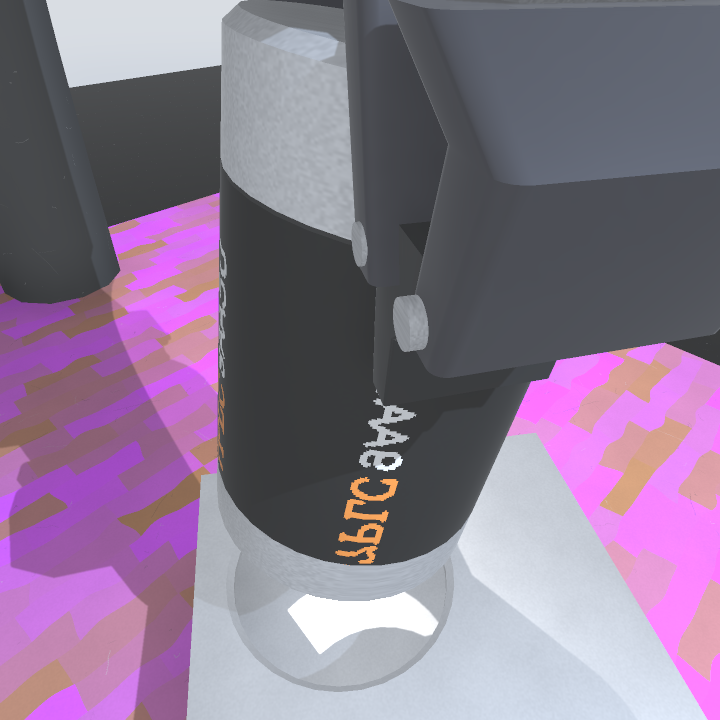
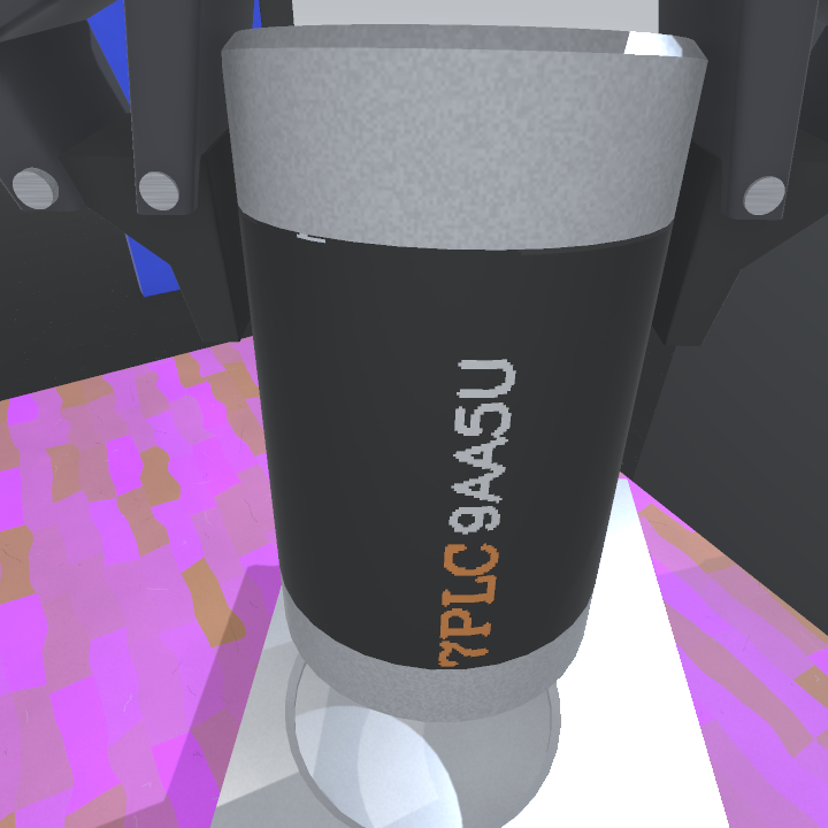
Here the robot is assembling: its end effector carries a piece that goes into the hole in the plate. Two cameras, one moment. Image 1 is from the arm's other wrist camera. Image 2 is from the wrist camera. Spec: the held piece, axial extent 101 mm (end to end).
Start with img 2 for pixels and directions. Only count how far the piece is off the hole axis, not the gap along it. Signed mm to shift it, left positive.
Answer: 1.2 mm
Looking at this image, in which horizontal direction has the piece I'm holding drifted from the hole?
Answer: To the right.
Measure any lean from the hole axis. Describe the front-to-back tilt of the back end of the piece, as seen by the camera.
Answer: Leaning away from the camera
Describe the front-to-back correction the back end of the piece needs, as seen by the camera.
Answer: Leaning toward the camera
